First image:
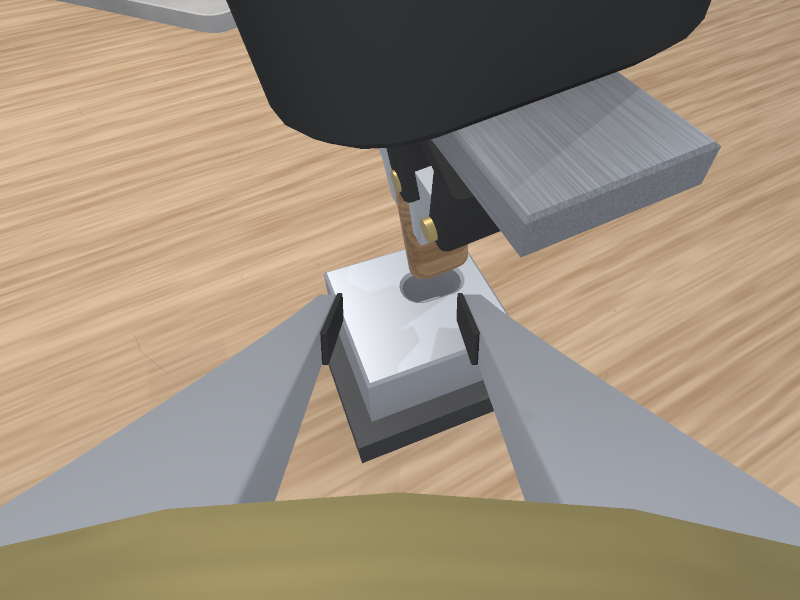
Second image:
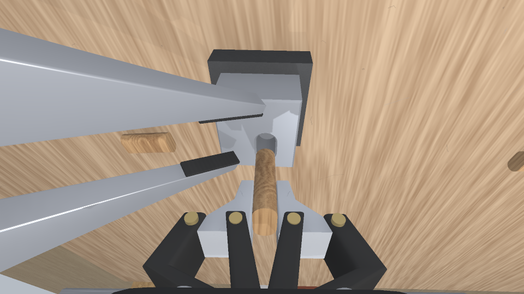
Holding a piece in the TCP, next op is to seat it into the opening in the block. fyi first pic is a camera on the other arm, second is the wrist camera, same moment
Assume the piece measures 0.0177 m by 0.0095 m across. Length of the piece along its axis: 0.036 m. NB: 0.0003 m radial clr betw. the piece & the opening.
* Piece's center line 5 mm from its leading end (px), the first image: [437, 249]
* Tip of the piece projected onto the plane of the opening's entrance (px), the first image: [435, 280]
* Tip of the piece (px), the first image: [438, 260]
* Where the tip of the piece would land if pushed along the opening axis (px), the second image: [266, 149]
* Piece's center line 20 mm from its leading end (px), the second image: [265, 191]
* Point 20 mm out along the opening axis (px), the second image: [263, 176]
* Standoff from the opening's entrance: 9.4 mm
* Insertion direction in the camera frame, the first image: [-0.01, 0.58, 0.82]
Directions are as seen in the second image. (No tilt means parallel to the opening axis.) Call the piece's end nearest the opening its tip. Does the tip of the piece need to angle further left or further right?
Further right
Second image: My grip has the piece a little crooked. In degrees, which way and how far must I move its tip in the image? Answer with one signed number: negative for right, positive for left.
-2.2°
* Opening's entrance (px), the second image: [265, 147]
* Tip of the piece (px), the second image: [265, 162]
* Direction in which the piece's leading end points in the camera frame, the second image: [0.01, -0.60, 0.80]
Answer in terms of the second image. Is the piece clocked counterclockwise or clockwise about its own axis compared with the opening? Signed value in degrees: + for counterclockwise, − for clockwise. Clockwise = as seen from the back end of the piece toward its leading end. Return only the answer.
0.0
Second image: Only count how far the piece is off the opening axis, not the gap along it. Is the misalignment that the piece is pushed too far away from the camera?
Yes
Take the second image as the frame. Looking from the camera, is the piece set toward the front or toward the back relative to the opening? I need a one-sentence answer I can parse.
It is set toward the back.
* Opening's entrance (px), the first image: [432, 282]
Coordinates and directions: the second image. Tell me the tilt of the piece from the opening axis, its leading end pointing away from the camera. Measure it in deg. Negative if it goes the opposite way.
+7.7
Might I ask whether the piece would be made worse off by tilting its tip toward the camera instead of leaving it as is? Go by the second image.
No
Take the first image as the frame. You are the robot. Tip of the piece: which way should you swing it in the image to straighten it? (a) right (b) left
b
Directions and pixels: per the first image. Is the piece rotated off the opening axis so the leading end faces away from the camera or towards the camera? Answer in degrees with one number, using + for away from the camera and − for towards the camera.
+1.5
